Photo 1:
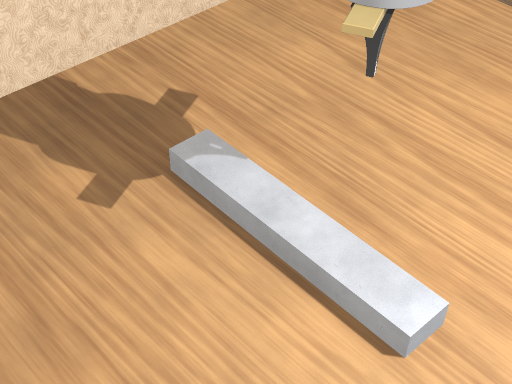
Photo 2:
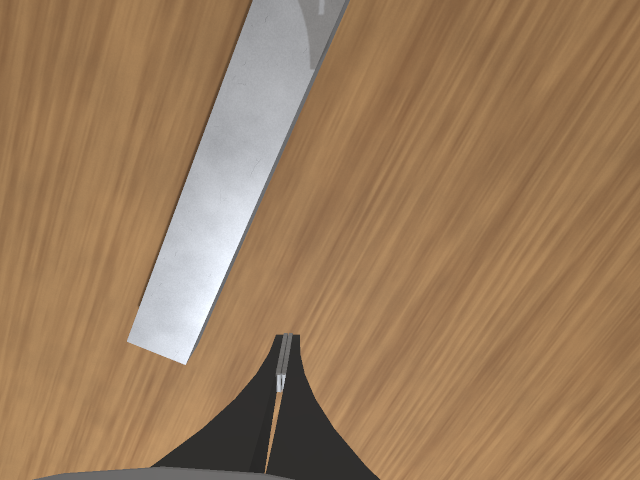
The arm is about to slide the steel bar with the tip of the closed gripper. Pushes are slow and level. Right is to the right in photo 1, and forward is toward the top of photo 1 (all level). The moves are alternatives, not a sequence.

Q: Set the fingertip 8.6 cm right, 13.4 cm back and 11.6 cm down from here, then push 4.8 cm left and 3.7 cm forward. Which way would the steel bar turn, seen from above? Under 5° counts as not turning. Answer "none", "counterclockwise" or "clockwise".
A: none

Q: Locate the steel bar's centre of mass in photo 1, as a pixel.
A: (293, 228)

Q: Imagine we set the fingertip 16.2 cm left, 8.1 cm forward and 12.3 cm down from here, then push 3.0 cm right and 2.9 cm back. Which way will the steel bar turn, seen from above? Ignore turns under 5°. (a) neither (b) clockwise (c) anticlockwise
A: a
